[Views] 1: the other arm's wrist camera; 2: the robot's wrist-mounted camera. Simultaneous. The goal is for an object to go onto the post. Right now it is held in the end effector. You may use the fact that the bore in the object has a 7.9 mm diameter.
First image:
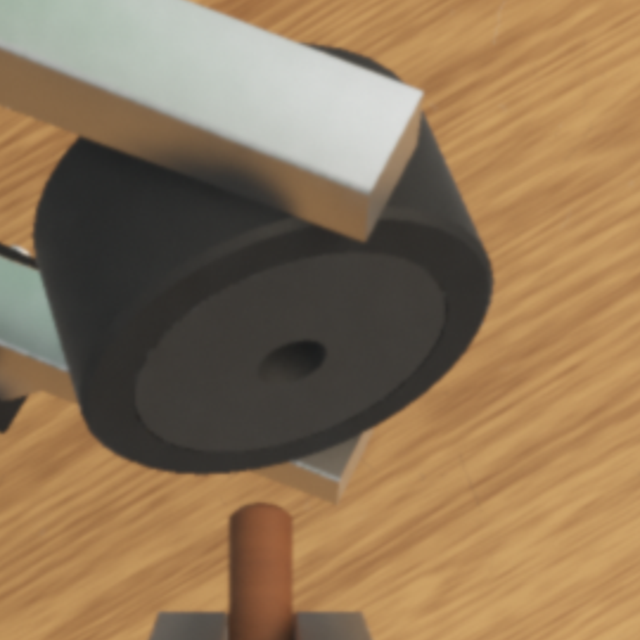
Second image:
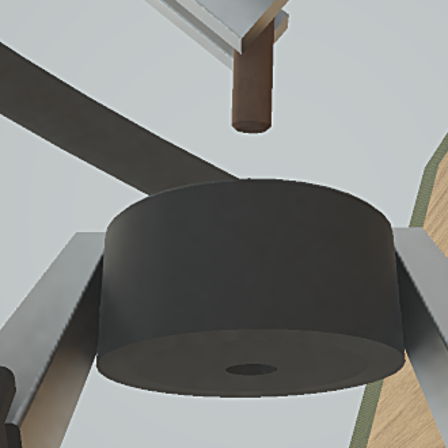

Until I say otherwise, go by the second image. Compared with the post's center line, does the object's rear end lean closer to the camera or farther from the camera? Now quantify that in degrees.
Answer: closer, 17°

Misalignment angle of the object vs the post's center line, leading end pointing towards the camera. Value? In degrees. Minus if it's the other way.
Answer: -17

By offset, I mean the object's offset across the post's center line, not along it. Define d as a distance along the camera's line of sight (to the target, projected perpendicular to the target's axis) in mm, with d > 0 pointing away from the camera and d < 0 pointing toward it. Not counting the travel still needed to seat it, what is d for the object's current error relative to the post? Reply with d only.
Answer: 3.3

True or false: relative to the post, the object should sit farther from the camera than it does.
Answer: False

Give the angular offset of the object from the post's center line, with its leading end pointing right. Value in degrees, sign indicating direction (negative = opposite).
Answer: -2
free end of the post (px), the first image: (260, 512)
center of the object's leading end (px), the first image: (291, 363)
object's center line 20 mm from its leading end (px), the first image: (237, 217)
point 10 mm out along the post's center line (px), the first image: (260, 425)
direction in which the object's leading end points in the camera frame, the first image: [0.30, 0.89, -0.35]
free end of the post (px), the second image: (251, 129)
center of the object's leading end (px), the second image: (249, 239)
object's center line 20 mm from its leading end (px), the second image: (251, 361)
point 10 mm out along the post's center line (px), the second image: (249, 191)
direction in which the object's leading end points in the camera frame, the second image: [-0.02, -0.91, 0.40]
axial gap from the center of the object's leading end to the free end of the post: 17.5 mm
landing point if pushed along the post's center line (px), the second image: (252, 134)
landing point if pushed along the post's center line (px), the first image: (293, 513)

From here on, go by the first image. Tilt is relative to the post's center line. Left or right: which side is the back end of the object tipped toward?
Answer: Left

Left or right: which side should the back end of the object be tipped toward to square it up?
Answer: Right

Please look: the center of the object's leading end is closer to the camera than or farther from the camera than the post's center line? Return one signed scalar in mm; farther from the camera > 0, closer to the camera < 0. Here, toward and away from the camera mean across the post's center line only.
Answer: 0.3

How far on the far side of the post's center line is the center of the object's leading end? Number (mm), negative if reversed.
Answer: 0.3
